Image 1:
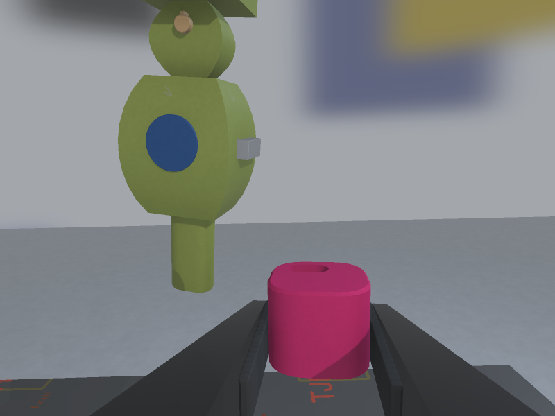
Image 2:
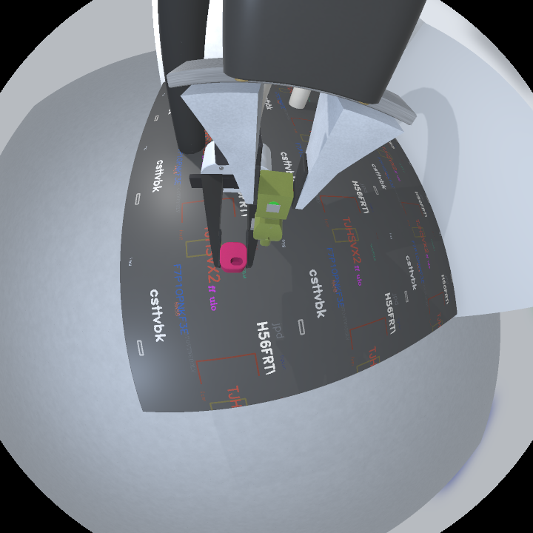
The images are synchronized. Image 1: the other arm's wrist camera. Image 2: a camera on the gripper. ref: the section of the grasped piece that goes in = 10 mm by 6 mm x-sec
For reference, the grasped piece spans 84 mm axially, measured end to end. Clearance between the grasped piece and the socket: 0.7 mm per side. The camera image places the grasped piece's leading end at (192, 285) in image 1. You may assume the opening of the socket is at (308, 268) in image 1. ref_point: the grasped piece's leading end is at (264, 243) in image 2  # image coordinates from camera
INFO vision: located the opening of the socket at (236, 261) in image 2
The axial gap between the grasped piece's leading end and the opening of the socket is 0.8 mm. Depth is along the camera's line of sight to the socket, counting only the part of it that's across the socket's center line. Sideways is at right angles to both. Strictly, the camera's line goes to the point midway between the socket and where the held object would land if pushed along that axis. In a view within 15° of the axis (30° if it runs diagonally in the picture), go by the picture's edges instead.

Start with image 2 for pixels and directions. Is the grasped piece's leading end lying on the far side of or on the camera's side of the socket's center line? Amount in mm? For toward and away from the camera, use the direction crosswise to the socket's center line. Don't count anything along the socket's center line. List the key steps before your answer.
Image 2: tip at (264, 243), socket at (236, 261)
Image 1: tip at (192, 285), socket at (308, 268)
Let g be the gap along the axis, d the offset away from image 2's camera, and s the offset to the right in image 2
s ≈ 18.0 mm
In image 2 it looks 21.6 mm out along the axis: 0.22 g + 0.95 d - 0.22 s = 21.6
In image 1 it looks -4.2 mm out along the axis: 0.96 g - 0.27 d + 0.12 s = -4.2
Solving: g = 0.9 mm, d = 26.7 mm
So: far side, 26.7 mm
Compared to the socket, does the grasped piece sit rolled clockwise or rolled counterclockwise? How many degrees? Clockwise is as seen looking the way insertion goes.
clockwise, 6°
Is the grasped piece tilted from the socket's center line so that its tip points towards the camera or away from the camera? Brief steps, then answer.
If it were straight, the grasped piece would be seen about 21° from end-on
It's seen about 26° from end-on
Its back end leans 26 - 21 = 5° away from the camera, so its tip points towards the camera
So: towards
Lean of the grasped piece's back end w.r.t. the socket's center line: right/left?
left
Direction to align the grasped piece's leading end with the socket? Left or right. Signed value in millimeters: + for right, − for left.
-18.0
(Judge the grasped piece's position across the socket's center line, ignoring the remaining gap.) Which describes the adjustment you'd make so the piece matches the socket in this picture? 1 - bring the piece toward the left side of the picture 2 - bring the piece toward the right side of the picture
1
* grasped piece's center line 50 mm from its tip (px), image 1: (193, 58)
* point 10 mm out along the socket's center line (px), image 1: (307, 233)
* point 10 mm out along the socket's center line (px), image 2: (237, 258)
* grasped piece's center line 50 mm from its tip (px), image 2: (270, 214)
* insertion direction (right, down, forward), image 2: [-0.18, 0.19, 0.96]
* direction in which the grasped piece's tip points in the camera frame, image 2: [-0.09, 0.31, 0.95]
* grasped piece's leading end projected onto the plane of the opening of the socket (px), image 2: (264, 243)
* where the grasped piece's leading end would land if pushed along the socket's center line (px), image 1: (193, 288)
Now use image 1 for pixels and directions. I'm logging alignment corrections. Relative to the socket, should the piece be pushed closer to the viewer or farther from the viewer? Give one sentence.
It should be pushed farther from the viewer.
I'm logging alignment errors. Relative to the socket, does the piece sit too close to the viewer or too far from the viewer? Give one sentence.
It sits too close to the viewer.
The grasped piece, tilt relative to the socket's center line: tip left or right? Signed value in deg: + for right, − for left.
-4
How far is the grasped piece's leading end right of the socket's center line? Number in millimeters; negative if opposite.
-29.5
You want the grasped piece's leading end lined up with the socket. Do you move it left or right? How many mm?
right, 29.5 mm
